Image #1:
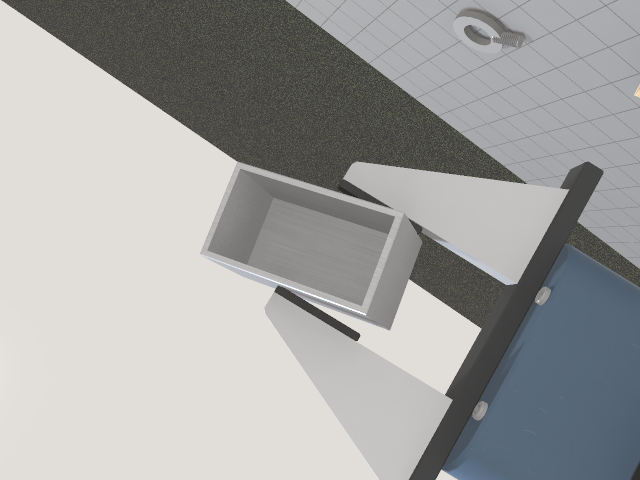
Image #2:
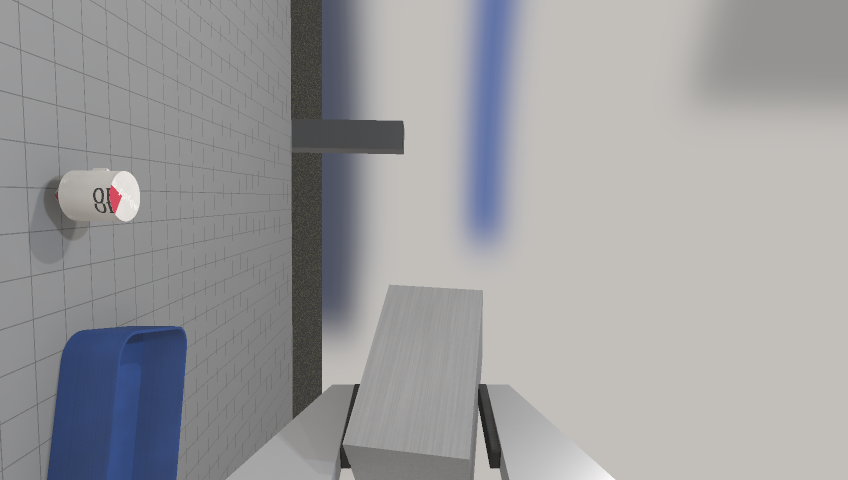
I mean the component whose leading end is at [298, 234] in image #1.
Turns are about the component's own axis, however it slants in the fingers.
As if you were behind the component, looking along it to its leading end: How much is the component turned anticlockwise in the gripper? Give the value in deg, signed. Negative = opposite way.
-9

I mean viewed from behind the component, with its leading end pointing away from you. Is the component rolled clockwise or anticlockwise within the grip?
clockwise

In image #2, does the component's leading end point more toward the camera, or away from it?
away
